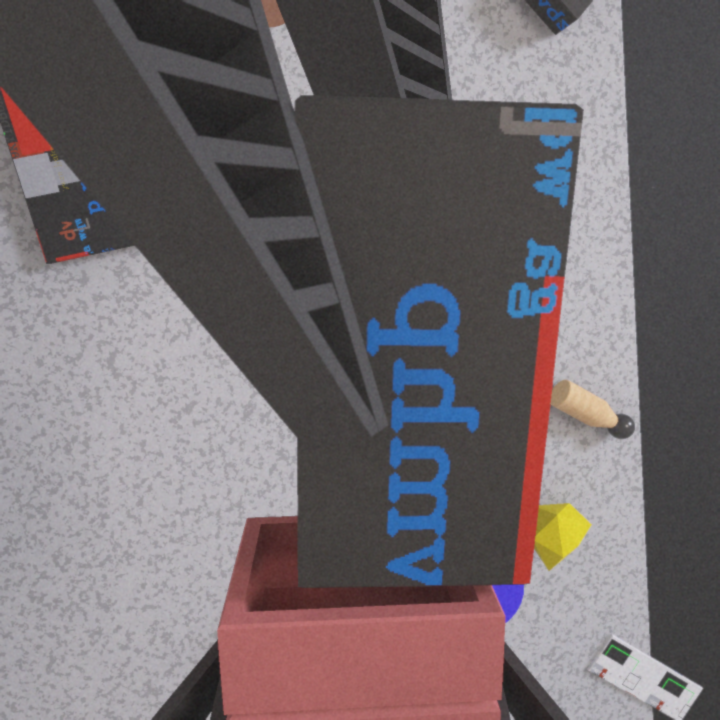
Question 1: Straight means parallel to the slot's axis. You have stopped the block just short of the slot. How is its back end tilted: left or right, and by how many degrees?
Right, 2°
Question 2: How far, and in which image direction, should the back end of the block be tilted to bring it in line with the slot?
2° to the left
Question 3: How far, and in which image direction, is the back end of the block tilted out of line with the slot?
2° to the right
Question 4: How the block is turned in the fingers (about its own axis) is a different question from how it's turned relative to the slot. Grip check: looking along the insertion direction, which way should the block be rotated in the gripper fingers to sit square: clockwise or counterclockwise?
Clockwise
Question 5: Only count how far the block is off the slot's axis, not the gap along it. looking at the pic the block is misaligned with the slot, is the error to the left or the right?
to the right
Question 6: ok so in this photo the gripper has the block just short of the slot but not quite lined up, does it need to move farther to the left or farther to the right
farther to the left
